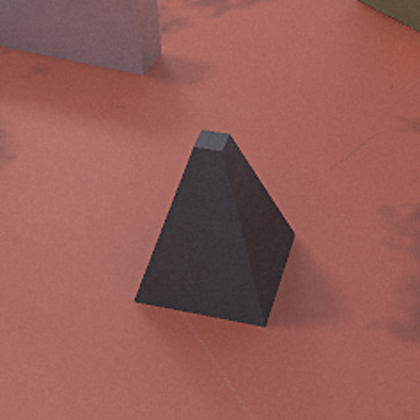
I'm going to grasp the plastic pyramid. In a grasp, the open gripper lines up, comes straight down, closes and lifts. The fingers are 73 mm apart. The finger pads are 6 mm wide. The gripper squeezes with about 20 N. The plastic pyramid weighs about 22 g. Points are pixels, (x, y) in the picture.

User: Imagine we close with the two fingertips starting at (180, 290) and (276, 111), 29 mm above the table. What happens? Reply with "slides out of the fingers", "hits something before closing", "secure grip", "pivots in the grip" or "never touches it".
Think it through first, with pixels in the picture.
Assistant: Way in: clear.
The fingers overlap it by 15 mm from their tips.
Width at the pads: 16 mm
Once gripped, the pads press on it about 20° from head-on.
Weight: about 22 g
Center of mass: (215, 231), 5 mm horizontally from the middle of where it's gripped
The pads can hold that.
Answer: secure grip
